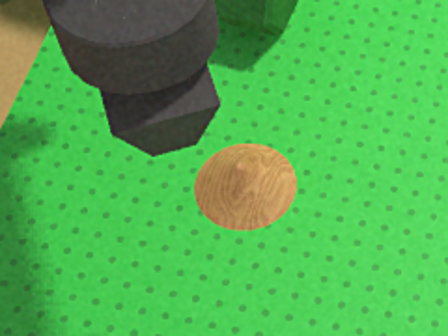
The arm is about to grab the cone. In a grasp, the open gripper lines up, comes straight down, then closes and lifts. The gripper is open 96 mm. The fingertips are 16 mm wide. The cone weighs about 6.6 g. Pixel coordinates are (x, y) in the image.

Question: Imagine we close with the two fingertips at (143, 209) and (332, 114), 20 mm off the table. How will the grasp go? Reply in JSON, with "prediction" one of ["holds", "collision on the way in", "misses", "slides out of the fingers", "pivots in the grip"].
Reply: {"prediction": "misses"}
